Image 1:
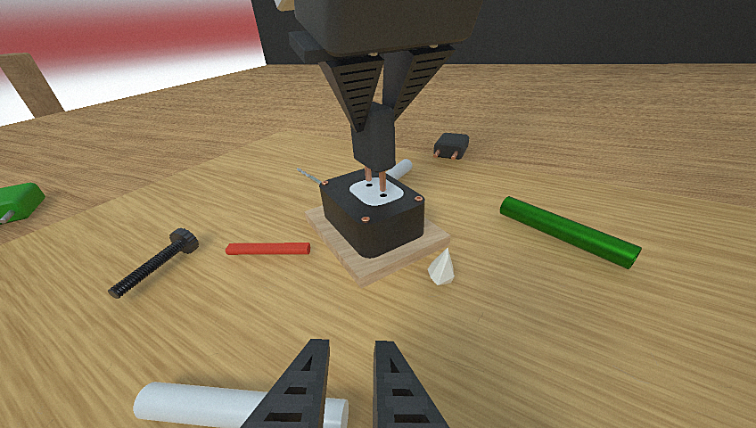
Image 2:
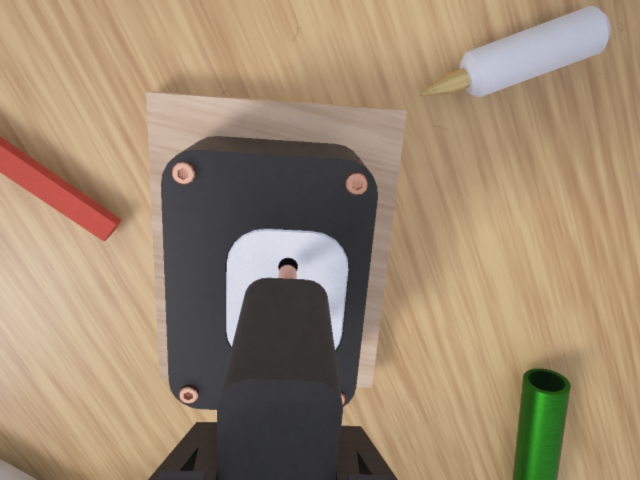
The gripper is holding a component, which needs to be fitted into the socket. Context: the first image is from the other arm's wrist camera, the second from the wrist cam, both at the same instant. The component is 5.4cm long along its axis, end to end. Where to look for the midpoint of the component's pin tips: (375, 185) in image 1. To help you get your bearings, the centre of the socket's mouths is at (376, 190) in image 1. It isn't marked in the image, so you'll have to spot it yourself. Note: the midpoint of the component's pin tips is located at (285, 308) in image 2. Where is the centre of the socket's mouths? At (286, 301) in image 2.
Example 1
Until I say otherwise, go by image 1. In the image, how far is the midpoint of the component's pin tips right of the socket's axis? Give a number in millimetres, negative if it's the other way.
0
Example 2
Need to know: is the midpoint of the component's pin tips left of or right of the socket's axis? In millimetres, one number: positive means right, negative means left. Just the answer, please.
0
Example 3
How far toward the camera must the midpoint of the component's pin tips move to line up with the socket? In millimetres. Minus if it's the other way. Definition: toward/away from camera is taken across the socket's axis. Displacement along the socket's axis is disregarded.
0
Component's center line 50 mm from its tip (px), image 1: (370, 111)
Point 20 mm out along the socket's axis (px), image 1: (374, 163)
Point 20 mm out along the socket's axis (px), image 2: (284, 342)
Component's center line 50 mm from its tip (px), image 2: (277, 465)
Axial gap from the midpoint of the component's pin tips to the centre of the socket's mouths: 4 mm
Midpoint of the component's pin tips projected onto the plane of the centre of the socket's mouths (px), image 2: (286, 301)
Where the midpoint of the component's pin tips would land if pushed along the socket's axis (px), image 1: (376, 190)
